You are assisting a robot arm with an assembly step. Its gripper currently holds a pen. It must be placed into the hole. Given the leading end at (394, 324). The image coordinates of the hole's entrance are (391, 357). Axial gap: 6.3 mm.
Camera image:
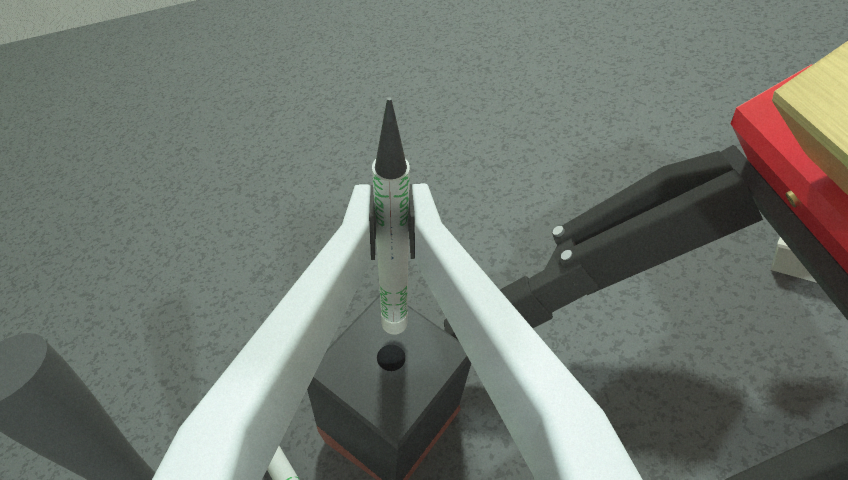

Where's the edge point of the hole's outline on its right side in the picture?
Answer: (405, 358)

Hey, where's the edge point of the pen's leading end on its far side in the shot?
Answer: (394, 315)

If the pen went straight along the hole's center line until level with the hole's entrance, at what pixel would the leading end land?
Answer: (394, 332)

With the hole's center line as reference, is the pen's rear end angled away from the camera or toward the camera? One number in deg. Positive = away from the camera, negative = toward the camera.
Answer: -1

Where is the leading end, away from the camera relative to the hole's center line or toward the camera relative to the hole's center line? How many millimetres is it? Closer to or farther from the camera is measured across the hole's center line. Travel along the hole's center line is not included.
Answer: away, 9.6 mm
